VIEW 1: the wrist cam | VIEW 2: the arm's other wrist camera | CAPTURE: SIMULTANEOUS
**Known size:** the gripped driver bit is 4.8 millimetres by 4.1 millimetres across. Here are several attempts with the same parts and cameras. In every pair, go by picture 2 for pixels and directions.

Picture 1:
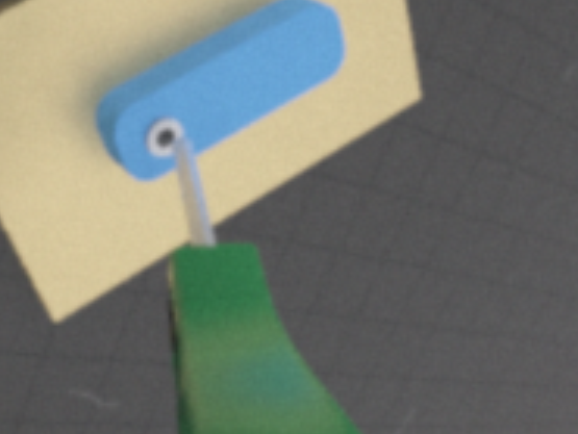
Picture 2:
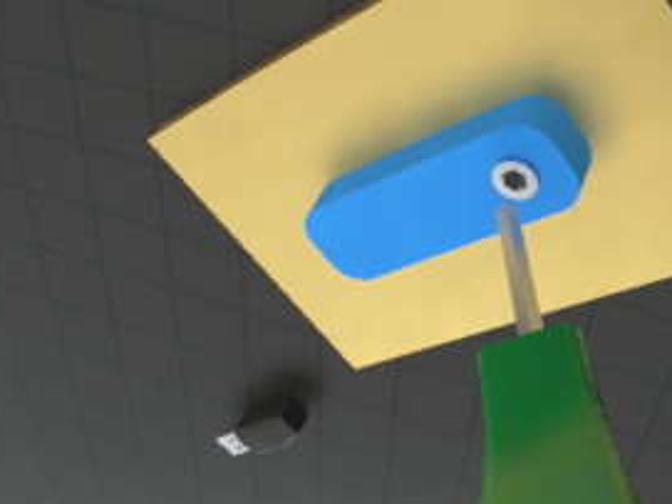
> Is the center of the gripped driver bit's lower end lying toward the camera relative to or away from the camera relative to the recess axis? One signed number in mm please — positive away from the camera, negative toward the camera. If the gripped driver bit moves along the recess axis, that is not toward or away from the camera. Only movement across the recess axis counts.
1
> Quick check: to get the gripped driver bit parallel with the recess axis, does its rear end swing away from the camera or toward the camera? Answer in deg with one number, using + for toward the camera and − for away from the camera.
-18
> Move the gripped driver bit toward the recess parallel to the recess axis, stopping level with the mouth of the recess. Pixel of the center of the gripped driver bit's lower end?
(517,187)

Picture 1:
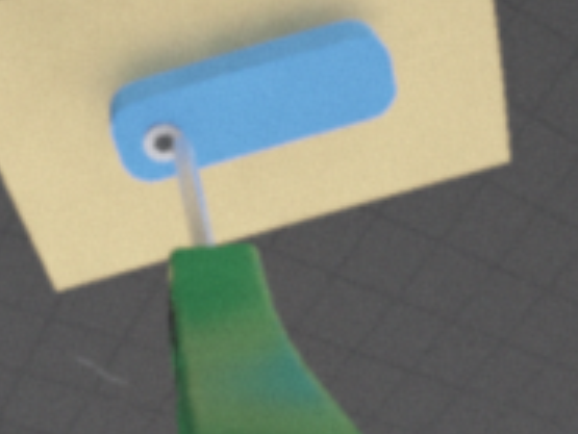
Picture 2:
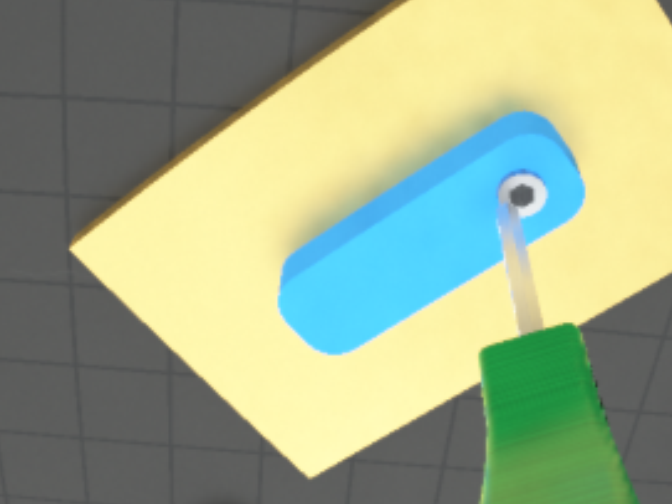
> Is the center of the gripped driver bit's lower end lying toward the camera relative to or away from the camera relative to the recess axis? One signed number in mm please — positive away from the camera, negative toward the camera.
1
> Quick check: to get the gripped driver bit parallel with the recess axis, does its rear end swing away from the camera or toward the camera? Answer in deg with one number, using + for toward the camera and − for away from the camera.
0
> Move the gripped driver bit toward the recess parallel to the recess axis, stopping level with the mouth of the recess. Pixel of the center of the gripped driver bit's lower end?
(505,205)
